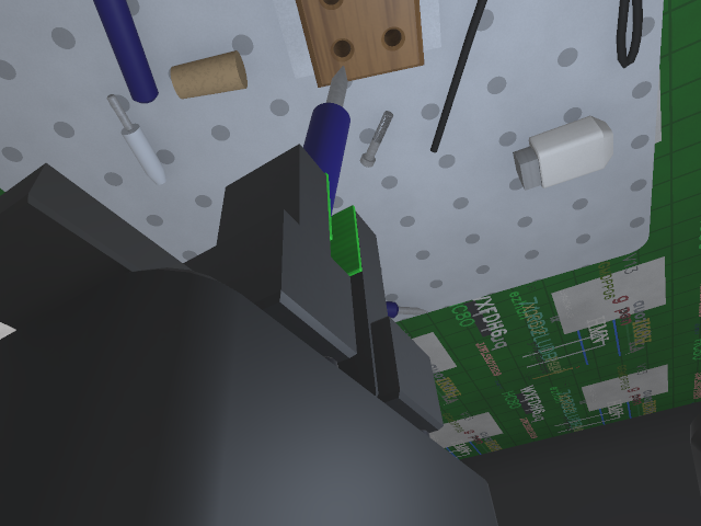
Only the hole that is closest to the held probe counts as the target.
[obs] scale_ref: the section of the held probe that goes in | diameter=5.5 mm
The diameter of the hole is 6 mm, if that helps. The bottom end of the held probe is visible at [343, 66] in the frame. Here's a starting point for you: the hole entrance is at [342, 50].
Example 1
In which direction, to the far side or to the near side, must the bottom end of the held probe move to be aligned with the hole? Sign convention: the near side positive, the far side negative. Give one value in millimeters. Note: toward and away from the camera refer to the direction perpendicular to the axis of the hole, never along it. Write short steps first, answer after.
Tip at [343, 66], hole at [342, 50]
Gap along the axis ≈ 8.7 mm
Pushed straight in, it lands at [341, 54]
Its miss has a component of 4.4 px to the far side
Scale that way ≈ 2.85 px/mm
Offset = 4.4 / 2.85 = 1.5 mm
Final answer: 1.5
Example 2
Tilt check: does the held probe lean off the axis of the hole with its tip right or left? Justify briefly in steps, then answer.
Tip at [343, 66]
30 mm back along its center line: [328, 128]
If it were straight, that would be at [349, 115]
The difference has a component of 22.1 px left
At about 3.36 px/mm, that's 22.1 / 3.36 = 6.6 mm
Its back end leans asin(6.6 / 30) = 13° that way, so its tip points right
Final answer: Right
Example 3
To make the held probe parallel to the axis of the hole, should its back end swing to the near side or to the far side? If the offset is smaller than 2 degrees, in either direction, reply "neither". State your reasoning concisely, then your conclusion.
Tip at [343, 66]
30 mm back along its center line: [328, 128]
If it were straight, that would be at [349, 115]
The difference has a component of 11.8 px to the far side
At about 2.97 px/mm, that's 11.8 / 2.97 = 4.0 mm
Its back end leans asin(4.0 / 30) = 8° that way, so its tip points to the near side
Final answer: Near side
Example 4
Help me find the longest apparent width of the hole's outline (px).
17 px
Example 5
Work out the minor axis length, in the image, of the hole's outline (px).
17 px
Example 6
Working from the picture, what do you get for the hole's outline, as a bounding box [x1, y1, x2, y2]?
[333, 41, 351, 58]
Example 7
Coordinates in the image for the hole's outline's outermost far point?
[343, 58]
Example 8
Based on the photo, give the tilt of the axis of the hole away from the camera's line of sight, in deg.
25 degrees
